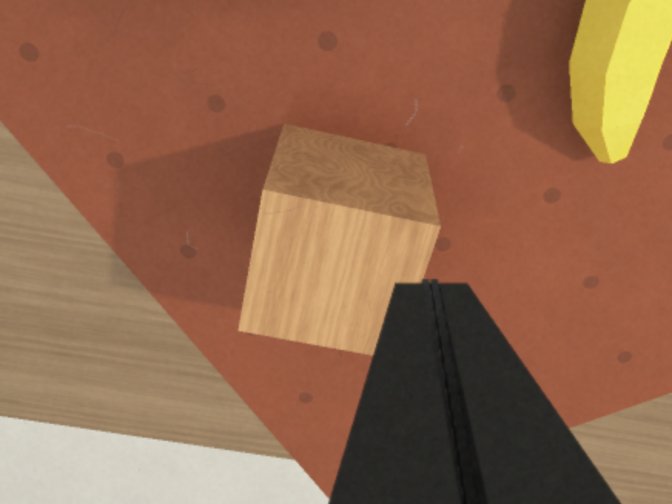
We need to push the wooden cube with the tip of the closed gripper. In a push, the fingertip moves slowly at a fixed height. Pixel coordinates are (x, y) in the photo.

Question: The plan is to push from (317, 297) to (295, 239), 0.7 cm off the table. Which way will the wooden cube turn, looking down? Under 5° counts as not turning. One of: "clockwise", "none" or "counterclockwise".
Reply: clockwise
